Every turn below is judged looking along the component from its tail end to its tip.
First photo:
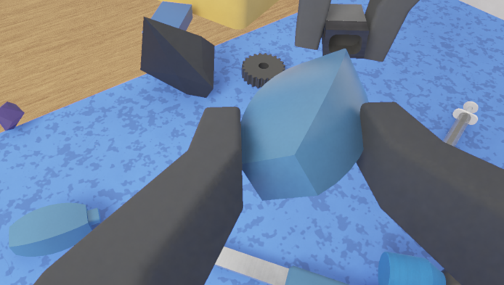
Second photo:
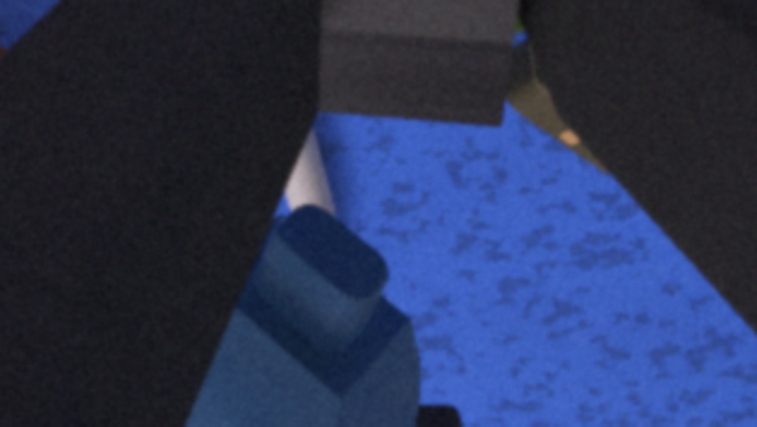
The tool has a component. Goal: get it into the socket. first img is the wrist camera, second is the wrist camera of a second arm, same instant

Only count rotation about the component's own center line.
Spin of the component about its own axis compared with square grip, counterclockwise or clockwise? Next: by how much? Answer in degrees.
31° counterclockwise

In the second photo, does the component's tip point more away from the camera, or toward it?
Toward

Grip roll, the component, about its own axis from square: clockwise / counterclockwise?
Counterclockwise
